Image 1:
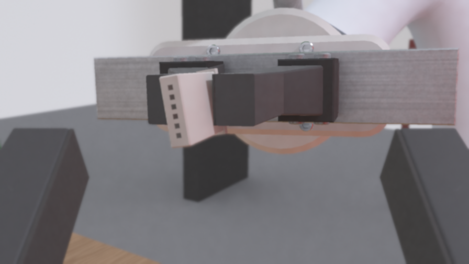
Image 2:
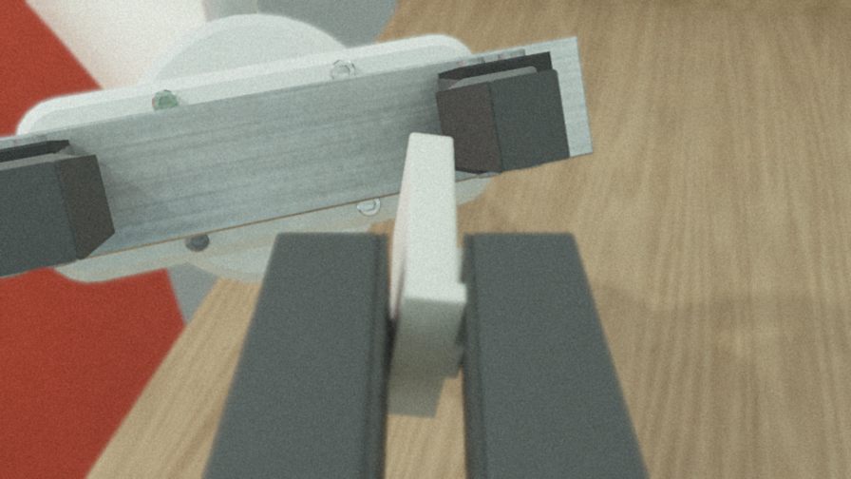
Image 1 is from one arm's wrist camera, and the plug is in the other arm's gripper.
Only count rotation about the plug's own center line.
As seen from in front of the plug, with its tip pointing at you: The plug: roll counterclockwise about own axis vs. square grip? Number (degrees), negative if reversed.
8.4

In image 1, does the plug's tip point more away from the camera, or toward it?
toward
